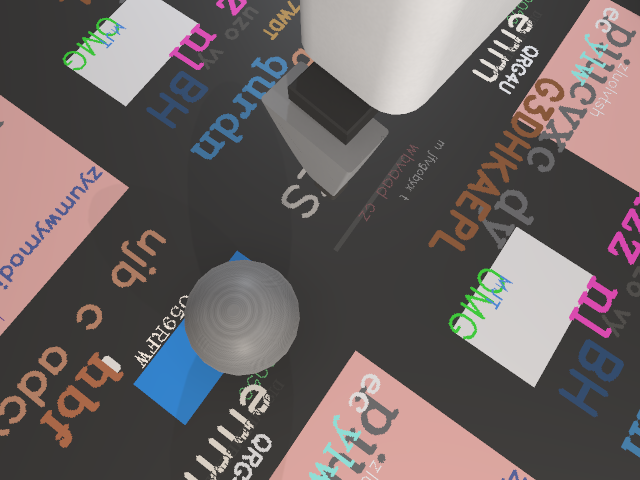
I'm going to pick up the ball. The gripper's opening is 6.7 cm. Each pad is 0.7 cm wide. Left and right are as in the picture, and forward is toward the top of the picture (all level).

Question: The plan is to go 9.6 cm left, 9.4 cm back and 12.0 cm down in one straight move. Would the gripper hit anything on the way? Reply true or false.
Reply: true
